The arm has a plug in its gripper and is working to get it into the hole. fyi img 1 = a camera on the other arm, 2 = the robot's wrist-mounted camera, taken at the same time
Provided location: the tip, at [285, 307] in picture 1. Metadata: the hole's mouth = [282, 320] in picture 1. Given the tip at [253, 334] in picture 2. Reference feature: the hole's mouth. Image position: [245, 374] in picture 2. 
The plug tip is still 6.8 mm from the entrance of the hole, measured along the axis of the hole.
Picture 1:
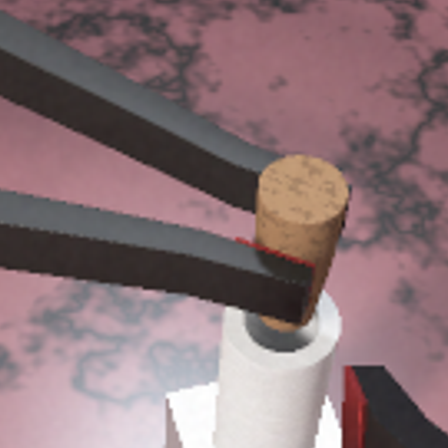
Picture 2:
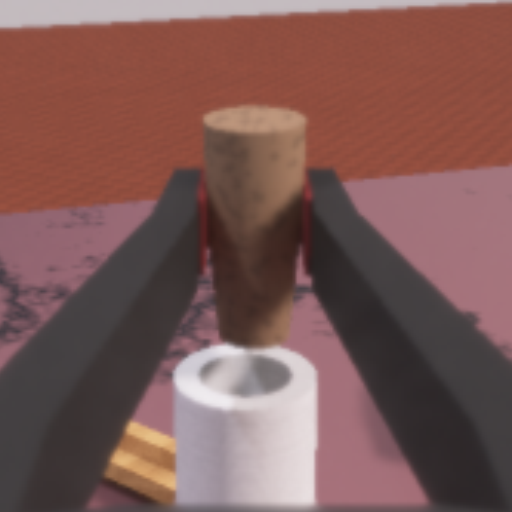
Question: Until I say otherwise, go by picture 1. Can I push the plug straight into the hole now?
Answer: Not yet. Shift the plug 1.5 mm away from the camera. Then push it straight in.
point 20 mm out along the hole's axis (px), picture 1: [291, 259]
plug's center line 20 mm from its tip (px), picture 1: [295, 243]
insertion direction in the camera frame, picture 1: [-0.01, 0.53, 0.85]
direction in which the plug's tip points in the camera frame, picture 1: [-0.01, 0.53, 0.85]
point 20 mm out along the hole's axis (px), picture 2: [245, 258]
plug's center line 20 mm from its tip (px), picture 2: [254, 216]
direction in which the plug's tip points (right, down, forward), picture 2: [0.00, 0.95, 0.31]
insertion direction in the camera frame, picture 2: [0.00, 0.95, 0.31]
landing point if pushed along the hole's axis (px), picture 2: [253, 372]
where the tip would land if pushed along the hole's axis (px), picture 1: [282, 327]
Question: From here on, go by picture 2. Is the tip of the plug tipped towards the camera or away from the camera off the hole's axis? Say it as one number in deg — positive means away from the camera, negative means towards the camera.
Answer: 0
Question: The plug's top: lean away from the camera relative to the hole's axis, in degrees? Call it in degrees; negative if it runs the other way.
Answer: 0
